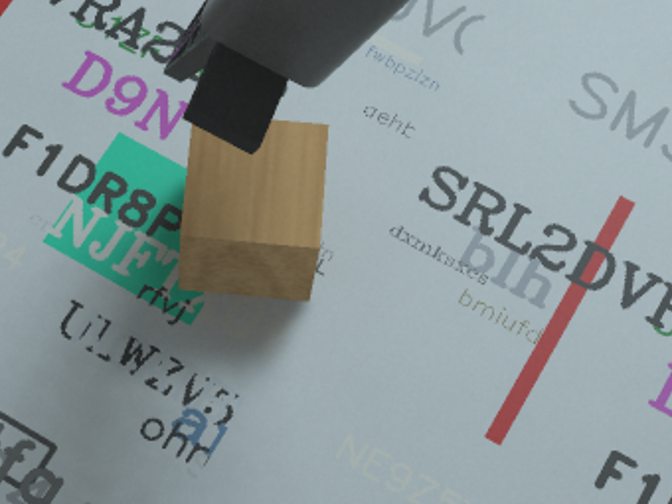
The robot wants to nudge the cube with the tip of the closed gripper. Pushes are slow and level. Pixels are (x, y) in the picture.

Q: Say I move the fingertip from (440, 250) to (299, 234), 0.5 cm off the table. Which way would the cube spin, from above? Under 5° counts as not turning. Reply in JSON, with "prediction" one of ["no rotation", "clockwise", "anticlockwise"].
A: {"prediction": "no rotation"}

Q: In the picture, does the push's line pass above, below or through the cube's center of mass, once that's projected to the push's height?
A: Through it

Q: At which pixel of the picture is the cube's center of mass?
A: (252, 208)
